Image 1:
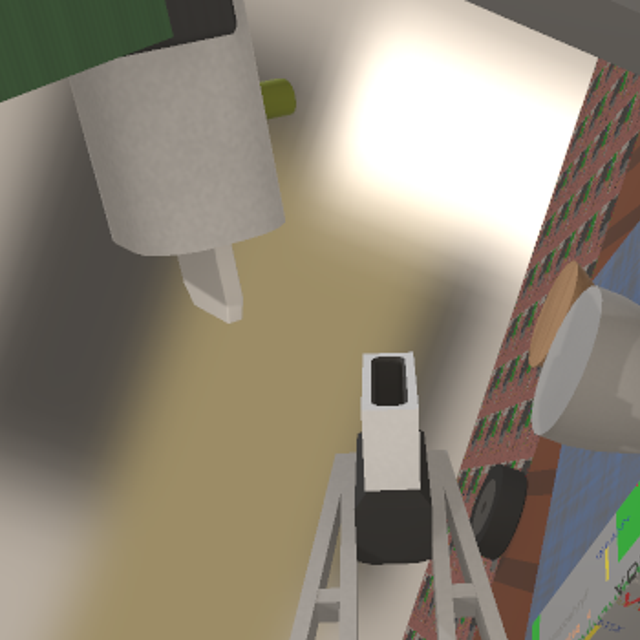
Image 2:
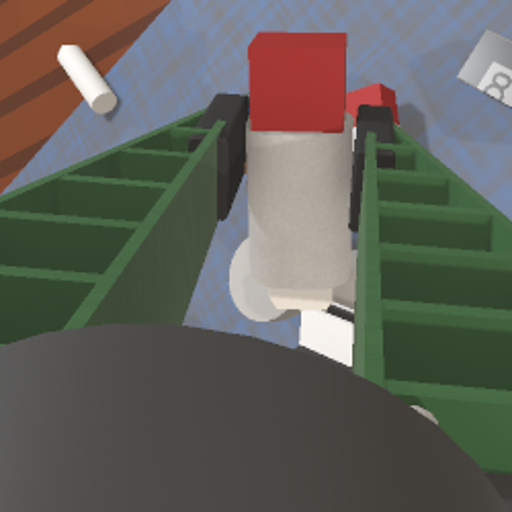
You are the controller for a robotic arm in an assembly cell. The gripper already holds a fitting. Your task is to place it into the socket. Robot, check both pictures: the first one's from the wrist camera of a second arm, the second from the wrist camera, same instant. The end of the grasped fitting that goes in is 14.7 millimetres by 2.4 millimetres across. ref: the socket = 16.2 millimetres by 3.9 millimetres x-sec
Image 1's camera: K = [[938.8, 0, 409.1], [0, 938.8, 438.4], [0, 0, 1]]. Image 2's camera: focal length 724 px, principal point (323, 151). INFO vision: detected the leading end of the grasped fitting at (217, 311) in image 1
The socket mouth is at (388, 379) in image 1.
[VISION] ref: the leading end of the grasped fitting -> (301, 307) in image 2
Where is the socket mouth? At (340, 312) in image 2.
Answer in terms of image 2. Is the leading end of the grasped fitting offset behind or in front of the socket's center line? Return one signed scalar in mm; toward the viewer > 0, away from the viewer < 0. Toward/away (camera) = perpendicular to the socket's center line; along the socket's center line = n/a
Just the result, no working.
19.7
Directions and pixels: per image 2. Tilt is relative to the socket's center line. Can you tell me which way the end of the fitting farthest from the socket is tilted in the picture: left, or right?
Left
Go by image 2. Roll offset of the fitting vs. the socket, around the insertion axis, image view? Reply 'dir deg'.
ccw 31
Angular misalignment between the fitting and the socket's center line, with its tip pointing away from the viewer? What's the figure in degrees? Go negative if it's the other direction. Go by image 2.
5
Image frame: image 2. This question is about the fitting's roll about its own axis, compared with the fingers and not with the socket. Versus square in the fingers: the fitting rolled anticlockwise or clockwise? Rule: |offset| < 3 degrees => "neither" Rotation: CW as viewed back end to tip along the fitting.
neither
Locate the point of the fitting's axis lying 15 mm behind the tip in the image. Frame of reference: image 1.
(190, 195)
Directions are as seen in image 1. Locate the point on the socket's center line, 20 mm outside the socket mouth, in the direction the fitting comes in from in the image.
(384, 235)
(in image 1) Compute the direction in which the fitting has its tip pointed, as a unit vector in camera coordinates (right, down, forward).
[0.13, 0.89, 0.44]
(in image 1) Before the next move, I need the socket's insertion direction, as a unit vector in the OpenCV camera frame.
[0.02, 0.89, 0.45]
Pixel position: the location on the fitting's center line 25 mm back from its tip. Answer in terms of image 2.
(300, 211)
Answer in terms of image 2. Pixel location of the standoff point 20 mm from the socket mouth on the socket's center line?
(346, 243)
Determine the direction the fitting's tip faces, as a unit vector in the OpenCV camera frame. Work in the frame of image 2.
[0.00, 0.93, 0.36]
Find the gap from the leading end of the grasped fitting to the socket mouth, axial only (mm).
11.3
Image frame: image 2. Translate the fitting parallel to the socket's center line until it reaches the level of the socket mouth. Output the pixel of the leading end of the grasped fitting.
(298, 349)
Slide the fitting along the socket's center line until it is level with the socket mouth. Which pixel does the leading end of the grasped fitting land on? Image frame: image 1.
(226, 391)
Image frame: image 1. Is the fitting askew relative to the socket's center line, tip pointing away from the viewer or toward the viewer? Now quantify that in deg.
1 degree toward
